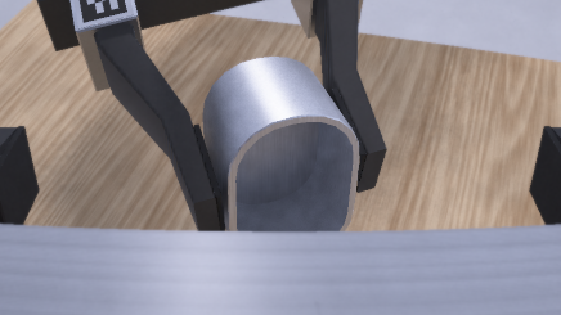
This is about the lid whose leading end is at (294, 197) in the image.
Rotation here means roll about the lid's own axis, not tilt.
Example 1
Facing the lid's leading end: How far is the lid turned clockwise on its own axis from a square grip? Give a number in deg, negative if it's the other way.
7
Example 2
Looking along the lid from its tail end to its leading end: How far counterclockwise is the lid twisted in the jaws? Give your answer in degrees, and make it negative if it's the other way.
7
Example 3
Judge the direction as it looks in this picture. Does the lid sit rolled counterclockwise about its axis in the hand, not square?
No
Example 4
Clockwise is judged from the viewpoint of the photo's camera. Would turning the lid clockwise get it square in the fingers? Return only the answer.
No
